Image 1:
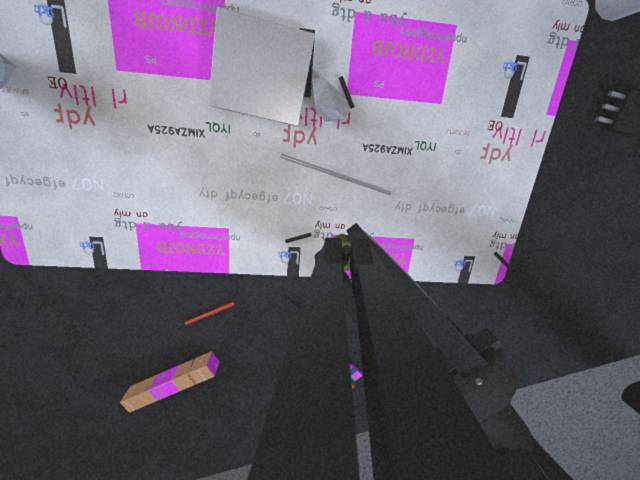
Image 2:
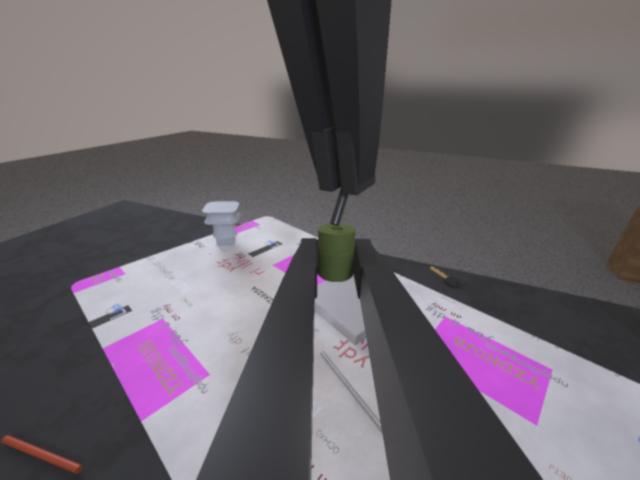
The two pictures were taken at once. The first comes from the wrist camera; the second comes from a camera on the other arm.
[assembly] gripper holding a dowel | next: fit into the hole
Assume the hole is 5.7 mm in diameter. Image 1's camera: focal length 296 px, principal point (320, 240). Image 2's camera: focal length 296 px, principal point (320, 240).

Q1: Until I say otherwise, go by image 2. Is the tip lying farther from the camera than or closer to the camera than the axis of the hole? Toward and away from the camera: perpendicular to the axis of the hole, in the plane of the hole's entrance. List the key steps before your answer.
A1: Image 2: tip at (334, 224), hole at (336, 228)
Image 1: tip at (344, 262), hole at (343, 256)
Let g be the gap along the axis, d the offset away from image 2's camera, and s the offset to the right in image 2
s ≈ -1.2 mm
In image 2 it looks 1.7 mm out along the axis: 0.96 g + 0.28 d = 1.7
In image 1 it looks 3.1 mm out along the axis: 0.27 g - 0.88 d - 0.4 s = 3.1
Solving: g = 2.4 mm, d = -2.2 mm
Answer: Closer
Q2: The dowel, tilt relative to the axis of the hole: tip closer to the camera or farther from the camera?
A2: Closer
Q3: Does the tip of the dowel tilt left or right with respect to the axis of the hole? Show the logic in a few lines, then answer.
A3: Tip at (334, 224)
10 mm back along its center line: (340, 204)
If it were straight, that would be at (334, 203)
The difference has a component of 5.7 px right
At about 2.19 px/mm, that's 5.7 / 2.19 = 2.6 mm
Its rear end leans asin(2.6 / 10) = 15° that way, so its tip points left
Answer: Left
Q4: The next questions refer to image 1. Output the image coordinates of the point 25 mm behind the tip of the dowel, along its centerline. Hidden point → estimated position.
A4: (346, 251)
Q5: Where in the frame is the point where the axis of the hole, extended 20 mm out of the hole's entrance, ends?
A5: (345, 267)
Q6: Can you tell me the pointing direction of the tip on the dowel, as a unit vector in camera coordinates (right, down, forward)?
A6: [0.04, 0.28, 0.96]
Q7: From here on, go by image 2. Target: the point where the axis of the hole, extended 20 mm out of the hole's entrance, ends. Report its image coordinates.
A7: (338, 185)
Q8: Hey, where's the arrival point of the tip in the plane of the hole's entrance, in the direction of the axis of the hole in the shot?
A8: (334, 229)
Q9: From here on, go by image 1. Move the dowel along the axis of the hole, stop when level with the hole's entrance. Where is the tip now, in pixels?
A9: (344, 261)
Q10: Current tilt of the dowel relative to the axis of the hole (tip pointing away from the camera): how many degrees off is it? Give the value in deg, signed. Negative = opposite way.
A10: 28
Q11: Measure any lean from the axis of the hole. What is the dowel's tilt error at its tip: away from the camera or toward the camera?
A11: The tip is off by 28° away from the camera.
